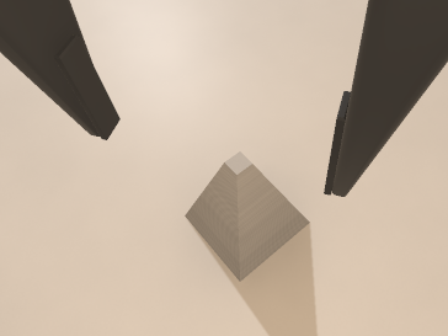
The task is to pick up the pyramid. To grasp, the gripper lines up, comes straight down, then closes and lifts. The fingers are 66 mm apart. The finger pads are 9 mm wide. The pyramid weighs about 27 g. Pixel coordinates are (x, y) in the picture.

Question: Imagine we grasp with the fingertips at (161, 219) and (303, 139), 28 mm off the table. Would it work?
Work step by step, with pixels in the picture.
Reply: Way in: clear.
The fingers overlap it by 19 mm from their tips.
Width at the pads: 20 mm
Once gripped, the pads press on it about 20° from head-on.
Weight: about 27 g
Center of mass: (244, 204), 6 mm horizontally from the middle of where it's gripped
The pads can hold that.
Answer: Yes.
